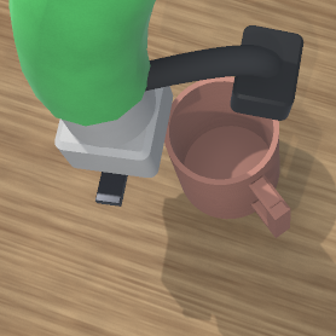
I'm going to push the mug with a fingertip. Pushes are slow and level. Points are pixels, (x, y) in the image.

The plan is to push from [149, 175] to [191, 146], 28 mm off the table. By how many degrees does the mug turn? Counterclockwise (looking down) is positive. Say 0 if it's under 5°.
-30
